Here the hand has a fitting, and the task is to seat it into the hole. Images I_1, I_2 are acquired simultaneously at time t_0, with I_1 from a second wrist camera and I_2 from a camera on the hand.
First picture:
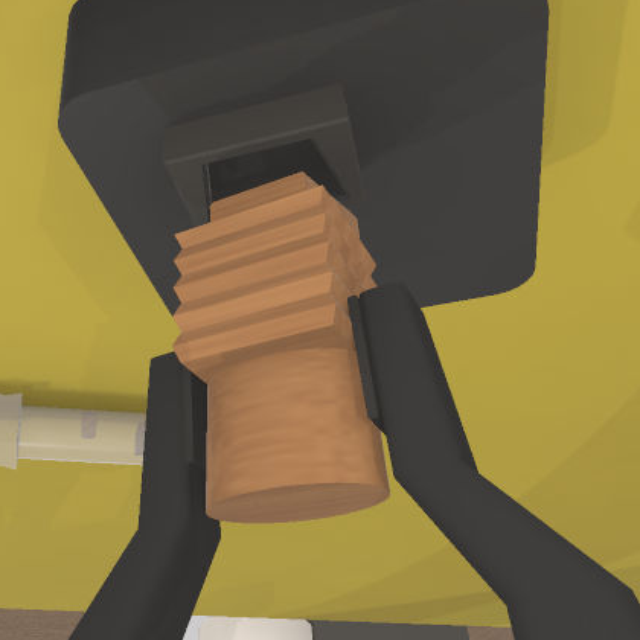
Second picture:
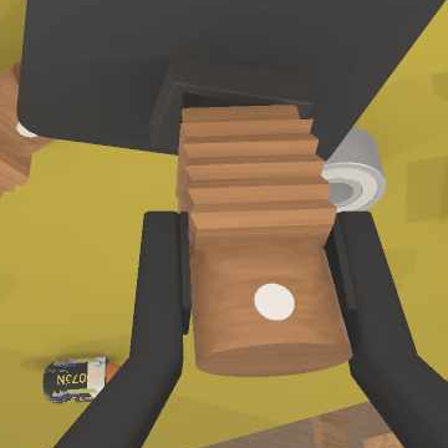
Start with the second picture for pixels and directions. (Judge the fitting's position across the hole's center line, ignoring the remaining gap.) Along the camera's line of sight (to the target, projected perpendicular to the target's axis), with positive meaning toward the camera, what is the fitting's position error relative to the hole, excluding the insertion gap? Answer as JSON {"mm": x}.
{"mm": 3}

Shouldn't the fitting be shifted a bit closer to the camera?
No

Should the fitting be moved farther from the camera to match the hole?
Yes

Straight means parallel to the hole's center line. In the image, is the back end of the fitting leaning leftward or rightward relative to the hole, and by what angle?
Rightward, 3°

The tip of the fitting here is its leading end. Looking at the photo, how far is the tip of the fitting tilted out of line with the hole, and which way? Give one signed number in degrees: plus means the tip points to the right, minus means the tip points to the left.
-3°

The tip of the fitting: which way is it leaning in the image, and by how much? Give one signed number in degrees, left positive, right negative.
3°

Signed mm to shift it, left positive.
1 mm

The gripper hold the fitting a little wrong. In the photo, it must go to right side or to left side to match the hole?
Left side

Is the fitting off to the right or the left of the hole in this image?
The right

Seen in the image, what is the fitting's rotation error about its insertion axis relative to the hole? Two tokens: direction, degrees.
anticlockwise 12

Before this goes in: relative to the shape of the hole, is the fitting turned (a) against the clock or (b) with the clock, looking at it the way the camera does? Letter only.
a

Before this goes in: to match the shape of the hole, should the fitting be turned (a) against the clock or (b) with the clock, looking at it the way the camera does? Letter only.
b
